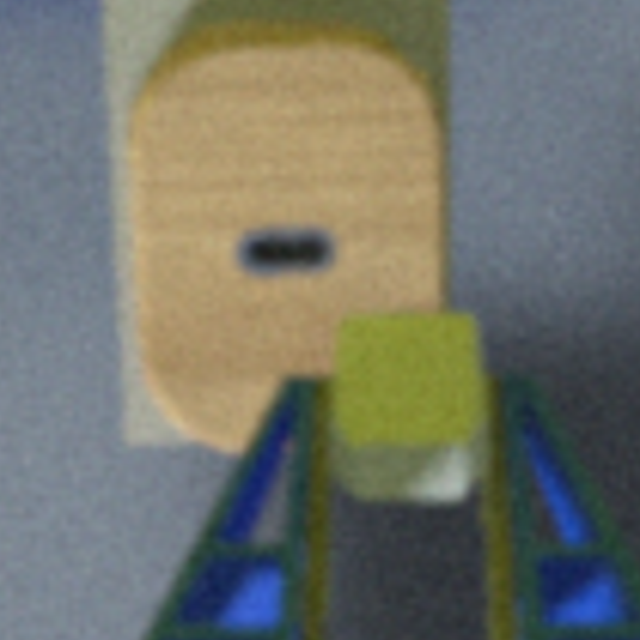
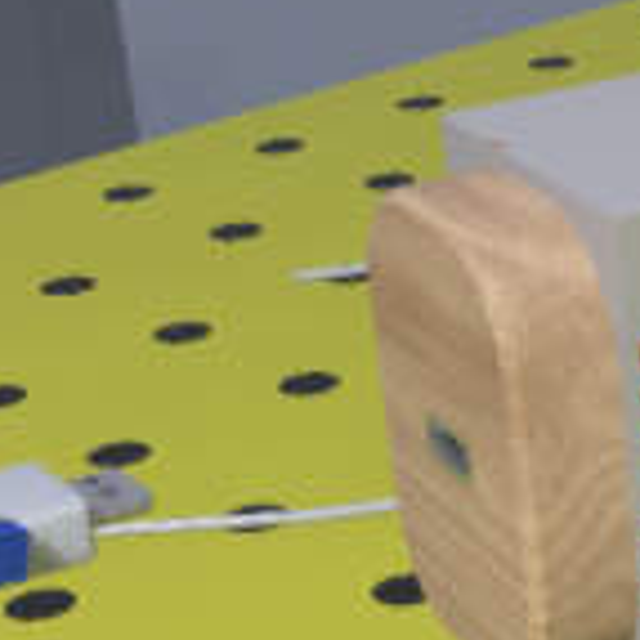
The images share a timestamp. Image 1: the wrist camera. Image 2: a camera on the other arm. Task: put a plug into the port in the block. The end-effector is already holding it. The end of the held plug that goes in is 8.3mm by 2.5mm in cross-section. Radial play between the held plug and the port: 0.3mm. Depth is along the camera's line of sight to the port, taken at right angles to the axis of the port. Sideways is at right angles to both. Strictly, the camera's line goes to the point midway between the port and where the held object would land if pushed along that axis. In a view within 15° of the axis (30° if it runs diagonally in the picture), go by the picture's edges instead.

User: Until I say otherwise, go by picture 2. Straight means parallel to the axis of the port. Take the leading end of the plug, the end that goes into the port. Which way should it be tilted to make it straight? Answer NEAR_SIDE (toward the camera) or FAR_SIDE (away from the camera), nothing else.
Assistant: NEAR_SIDE

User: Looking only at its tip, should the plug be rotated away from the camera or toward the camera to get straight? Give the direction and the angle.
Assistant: Toward the camera, 7.8°

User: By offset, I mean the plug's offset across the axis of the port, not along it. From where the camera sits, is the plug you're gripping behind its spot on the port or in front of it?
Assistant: Behind

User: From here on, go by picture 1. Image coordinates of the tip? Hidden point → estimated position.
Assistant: (408,321)

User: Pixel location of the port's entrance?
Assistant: (287,251)

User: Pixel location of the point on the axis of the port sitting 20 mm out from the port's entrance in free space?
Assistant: (303,303)

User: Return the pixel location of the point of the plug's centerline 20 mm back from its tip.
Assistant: (408,394)

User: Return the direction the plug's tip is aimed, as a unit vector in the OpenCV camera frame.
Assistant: [0.00, -0.34, 0.94]

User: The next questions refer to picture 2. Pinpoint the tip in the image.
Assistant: (134,489)

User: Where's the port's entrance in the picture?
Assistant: (449,449)

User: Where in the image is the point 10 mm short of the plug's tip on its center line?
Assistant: (34,518)

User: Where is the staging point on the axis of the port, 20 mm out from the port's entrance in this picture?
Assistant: (249,501)

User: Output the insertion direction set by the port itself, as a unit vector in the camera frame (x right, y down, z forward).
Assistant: [0.87, -0.28, 0.41]

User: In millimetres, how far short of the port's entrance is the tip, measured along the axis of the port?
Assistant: 28 mm

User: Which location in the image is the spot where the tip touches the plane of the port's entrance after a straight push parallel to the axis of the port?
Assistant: (411,418)

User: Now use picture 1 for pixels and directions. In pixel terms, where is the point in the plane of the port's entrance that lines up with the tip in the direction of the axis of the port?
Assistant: (372,247)

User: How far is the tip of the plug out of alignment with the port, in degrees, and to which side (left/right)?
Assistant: 7.9 degrees, right

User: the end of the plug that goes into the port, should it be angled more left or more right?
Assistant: left
